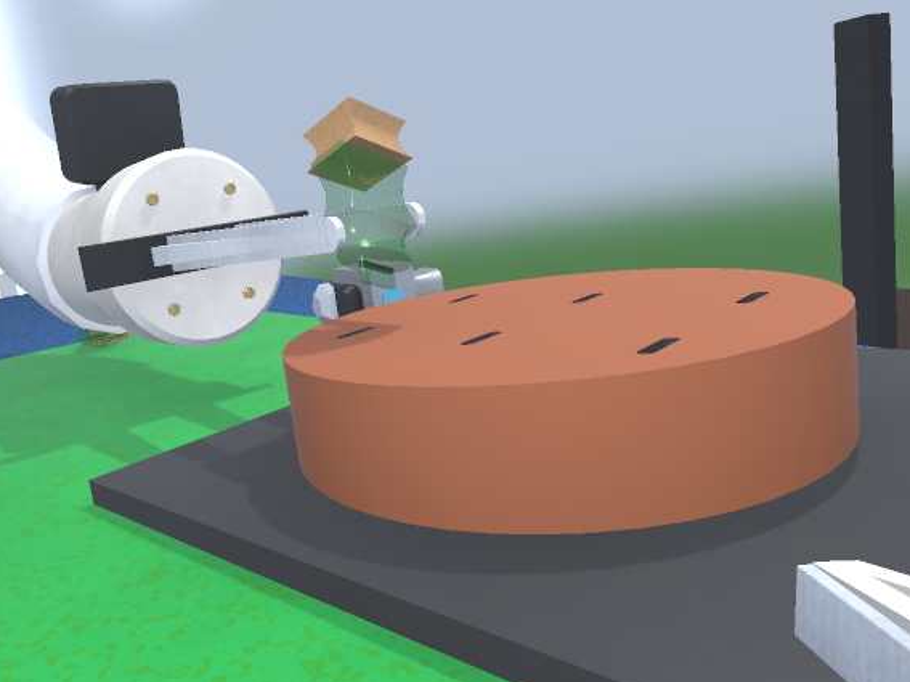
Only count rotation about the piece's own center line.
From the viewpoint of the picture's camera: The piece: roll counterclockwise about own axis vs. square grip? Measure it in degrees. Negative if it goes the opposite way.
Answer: -13
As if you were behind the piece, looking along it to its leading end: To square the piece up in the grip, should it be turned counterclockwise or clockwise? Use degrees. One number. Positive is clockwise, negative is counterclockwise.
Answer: 13
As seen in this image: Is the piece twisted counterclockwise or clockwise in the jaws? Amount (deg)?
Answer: Clockwise, 13°
